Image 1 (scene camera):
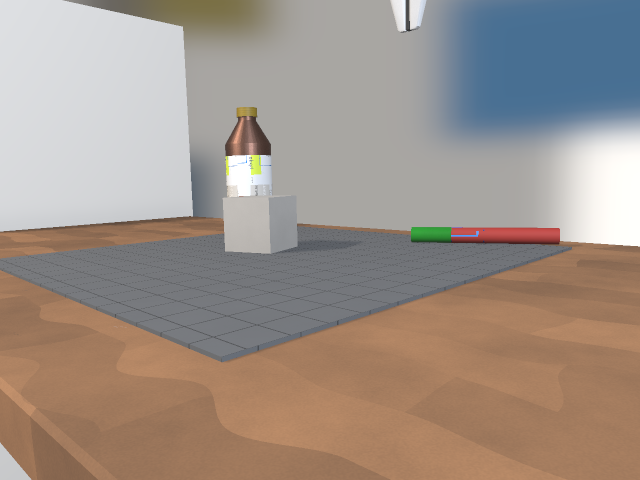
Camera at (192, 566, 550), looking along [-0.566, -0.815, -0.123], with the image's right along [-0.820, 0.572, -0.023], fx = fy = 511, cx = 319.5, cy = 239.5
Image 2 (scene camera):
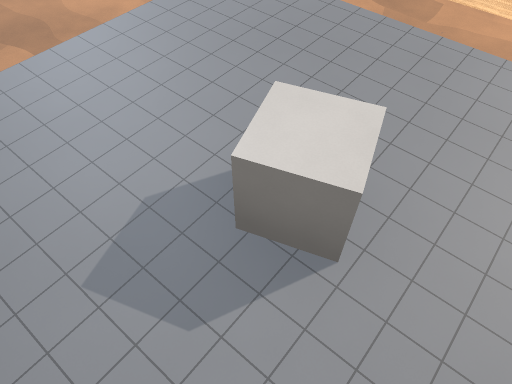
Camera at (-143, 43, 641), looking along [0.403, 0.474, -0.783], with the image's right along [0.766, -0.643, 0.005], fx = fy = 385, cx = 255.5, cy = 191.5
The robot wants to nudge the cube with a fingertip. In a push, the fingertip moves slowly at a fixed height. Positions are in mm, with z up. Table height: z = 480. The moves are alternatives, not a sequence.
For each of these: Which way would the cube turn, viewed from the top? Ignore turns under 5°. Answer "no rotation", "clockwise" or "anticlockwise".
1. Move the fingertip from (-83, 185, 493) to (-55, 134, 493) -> no rotation
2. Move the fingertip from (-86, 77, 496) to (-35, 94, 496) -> anticlockwise
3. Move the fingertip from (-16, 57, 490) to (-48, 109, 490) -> clockwise
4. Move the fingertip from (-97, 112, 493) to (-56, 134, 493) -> clockwise
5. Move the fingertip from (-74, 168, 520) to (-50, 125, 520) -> no rotation
